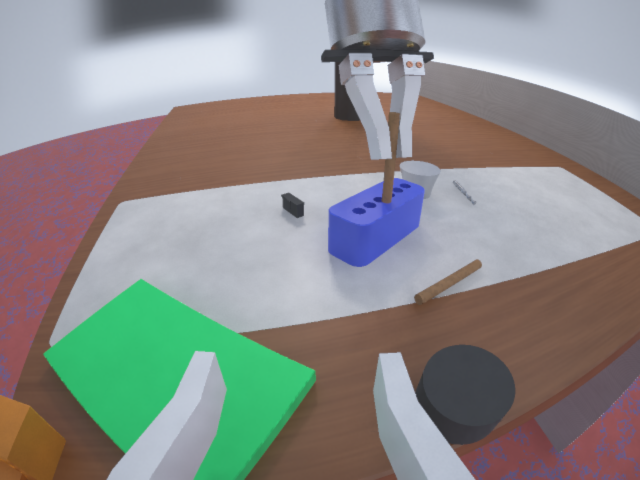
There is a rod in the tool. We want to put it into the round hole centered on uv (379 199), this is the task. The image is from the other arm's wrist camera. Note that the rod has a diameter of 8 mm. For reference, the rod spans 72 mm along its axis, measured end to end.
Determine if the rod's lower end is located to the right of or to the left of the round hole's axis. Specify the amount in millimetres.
5.7 mm right
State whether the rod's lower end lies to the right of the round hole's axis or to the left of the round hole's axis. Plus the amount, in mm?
5.7 mm right
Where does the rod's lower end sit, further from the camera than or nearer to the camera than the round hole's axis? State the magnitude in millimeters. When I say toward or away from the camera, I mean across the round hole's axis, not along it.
1.7 mm nearer
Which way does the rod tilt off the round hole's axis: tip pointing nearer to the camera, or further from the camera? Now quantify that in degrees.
0.0°
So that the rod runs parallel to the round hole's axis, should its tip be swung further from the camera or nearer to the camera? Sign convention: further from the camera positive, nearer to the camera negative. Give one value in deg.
0.0
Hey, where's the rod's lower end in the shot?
(386, 201)
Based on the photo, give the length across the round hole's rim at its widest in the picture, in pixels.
13
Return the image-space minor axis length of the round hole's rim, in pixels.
6
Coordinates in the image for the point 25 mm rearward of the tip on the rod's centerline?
(389, 172)
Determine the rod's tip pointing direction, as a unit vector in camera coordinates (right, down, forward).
[0.00, 0.84, 0.54]
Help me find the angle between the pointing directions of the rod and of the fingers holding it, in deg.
20.5
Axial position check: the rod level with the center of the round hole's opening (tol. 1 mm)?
Yes
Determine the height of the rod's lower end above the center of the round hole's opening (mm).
0.2
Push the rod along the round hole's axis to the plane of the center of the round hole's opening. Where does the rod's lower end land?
(386, 201)
